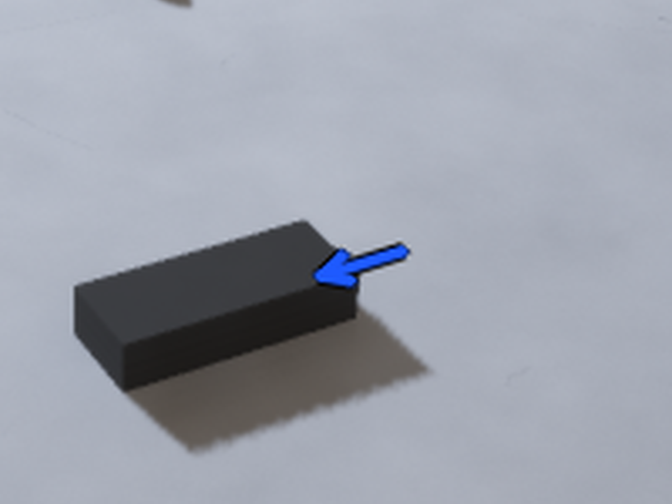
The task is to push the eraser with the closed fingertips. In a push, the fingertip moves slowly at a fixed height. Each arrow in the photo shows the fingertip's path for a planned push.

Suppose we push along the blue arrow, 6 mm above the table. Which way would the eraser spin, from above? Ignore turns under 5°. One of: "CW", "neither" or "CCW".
neither
